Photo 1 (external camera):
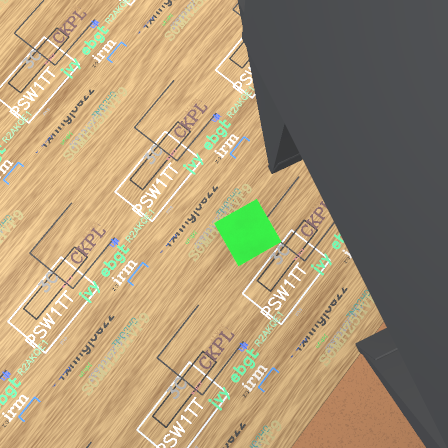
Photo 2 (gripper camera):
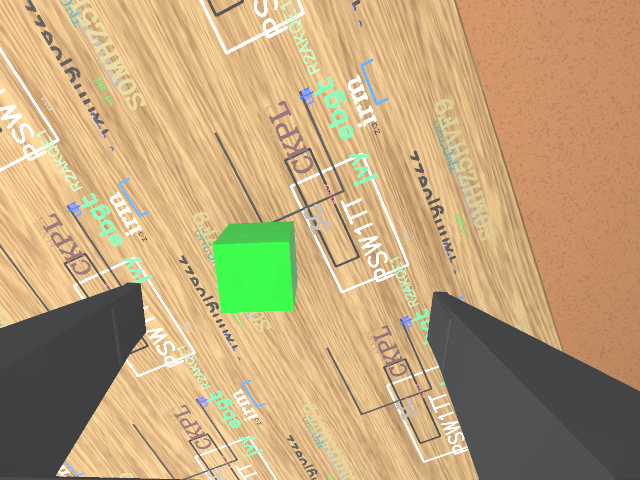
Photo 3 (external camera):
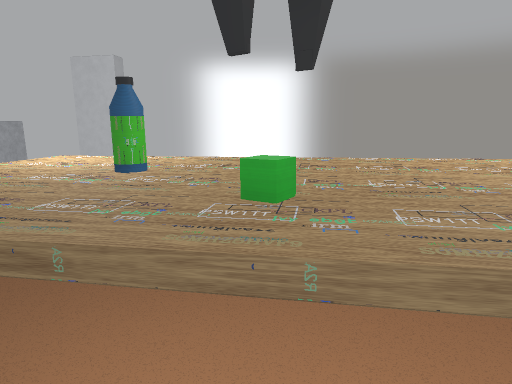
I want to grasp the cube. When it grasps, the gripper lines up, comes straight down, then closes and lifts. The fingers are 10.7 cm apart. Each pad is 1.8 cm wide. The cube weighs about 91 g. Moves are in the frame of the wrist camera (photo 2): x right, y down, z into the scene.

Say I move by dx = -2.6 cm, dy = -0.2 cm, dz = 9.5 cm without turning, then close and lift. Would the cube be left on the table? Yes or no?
Yes

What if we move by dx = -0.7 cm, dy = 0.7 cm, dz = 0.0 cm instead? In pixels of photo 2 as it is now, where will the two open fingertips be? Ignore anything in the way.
[124, 326] and [410, 334]
